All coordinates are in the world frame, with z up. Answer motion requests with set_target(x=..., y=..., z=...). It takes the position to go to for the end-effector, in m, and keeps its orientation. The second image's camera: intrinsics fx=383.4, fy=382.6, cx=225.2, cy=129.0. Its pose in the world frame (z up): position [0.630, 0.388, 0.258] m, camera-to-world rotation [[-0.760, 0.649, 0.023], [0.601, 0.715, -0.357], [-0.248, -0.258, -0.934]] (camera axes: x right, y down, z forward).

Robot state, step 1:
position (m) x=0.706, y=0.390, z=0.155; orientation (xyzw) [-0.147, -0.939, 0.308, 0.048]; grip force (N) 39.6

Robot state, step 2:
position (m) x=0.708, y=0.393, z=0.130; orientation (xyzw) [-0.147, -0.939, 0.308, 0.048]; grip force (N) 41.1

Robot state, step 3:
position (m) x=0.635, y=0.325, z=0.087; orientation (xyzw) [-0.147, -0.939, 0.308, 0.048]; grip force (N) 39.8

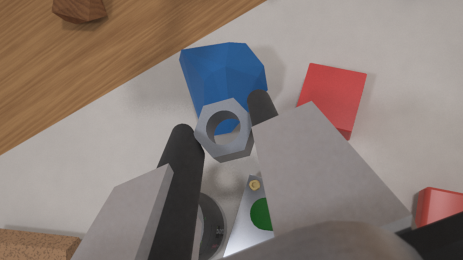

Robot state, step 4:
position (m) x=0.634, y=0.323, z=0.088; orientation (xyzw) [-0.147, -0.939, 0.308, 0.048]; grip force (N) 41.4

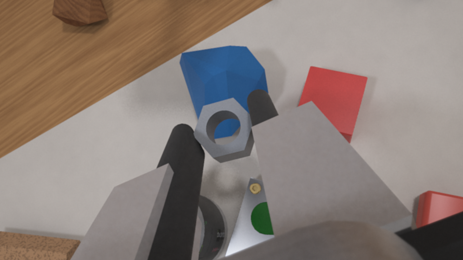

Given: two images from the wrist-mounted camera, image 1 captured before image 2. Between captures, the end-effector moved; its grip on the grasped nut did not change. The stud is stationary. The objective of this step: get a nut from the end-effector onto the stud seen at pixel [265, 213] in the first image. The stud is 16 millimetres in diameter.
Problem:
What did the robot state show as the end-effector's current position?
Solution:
x=0.634, y=0.323, z=0.088
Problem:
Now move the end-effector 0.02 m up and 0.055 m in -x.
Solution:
set_target(x=0.579, y=0.323, z=0.108)
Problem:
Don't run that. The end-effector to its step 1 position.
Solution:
set_target(x=0.706, y=0.390, z=0.155)
